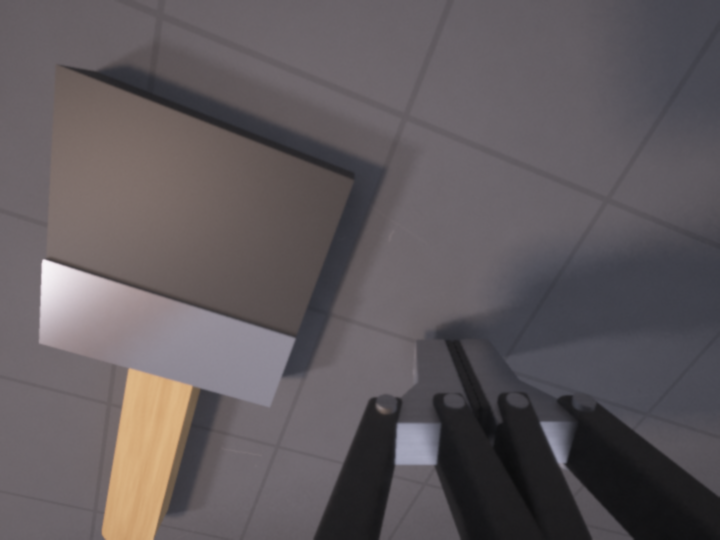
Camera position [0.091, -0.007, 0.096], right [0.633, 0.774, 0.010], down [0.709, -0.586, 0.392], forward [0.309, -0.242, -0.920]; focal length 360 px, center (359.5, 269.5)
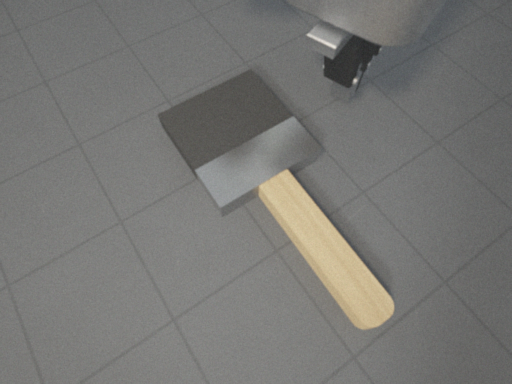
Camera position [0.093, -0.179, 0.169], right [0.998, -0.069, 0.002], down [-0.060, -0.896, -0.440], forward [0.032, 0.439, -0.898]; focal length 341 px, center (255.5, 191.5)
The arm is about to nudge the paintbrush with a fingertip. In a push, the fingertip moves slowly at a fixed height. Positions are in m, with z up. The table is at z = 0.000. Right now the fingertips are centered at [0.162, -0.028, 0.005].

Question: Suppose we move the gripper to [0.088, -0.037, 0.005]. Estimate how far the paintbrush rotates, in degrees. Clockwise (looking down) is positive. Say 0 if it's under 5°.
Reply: -25
